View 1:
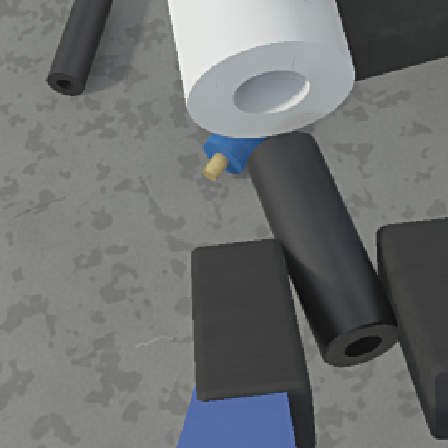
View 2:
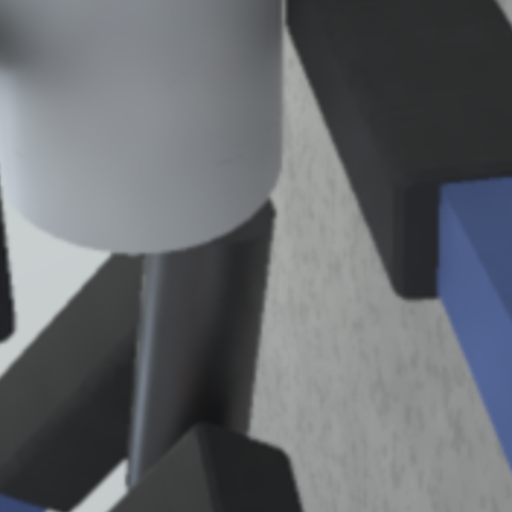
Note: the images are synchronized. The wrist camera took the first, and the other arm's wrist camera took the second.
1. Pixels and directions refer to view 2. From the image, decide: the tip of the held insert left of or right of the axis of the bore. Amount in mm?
Right, 5.5 mm
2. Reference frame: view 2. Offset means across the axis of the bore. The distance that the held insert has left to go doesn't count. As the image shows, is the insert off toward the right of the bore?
Yes
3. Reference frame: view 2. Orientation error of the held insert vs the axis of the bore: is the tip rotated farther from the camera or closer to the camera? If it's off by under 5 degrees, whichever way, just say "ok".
Farther
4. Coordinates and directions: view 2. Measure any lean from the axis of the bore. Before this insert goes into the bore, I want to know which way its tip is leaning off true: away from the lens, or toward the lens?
Away from the lens
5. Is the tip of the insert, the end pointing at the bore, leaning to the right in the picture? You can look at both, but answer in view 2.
Yes
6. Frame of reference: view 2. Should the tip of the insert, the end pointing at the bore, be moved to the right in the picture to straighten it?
No
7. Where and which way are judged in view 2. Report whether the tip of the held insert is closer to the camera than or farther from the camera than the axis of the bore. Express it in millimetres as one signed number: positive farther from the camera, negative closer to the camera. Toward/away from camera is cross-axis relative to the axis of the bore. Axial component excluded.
0.6
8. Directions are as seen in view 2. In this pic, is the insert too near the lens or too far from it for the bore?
Too far
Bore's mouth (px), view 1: (271, 92)
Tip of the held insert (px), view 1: (282, 156)
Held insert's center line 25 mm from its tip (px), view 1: (353, 323)
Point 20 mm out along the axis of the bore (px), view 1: (303, 236)
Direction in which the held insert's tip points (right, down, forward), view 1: [-0.27, -0.77, 0.57]
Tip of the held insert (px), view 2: (212, 206)
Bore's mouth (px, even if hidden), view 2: (136, 151)
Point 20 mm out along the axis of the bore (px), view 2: (147, 340)
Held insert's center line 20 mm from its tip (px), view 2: (190, 412)
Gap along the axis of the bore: 6.2 mm
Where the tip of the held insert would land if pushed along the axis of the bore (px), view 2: (211, 144)
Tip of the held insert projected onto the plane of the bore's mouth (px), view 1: (272, 115)
